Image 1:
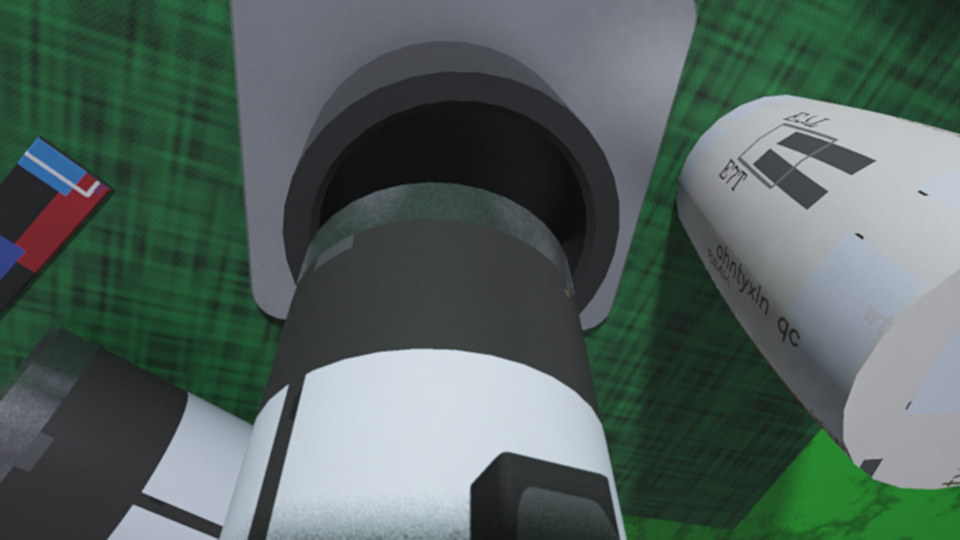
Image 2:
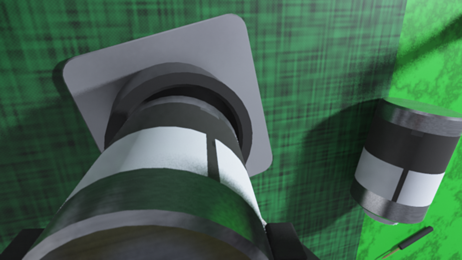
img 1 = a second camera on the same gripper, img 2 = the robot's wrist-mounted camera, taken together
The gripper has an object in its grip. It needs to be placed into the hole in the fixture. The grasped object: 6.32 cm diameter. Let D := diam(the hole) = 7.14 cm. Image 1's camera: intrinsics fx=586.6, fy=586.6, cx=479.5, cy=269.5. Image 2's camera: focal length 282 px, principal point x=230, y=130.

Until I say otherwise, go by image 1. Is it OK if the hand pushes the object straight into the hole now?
Not yet. Swing the object's rear end 6° to the right and 10° nearer to the camera, pivoting on its leading end. Shift the object 6 mm to the right. Then slide it straight in.
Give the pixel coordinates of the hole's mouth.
x=456, y=243
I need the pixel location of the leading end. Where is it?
x=438, y=288
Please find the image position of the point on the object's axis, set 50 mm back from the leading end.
x=430, y=483
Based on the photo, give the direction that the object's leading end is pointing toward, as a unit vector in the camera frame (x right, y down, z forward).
[-0.03, -0.67, 0.75]
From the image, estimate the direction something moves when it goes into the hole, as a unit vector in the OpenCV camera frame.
[-0.12, -0.51, 0.85]
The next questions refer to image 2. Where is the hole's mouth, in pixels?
x=184, y=145
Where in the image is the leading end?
x=179, y=152
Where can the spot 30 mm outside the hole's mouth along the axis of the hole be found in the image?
x=193, y=169
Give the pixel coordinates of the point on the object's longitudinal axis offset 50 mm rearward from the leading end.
x=170, y=210
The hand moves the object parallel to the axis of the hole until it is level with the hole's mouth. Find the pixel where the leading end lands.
x=175, y=139
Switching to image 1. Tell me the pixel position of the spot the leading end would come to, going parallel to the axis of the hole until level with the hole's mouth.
x=434, y=253
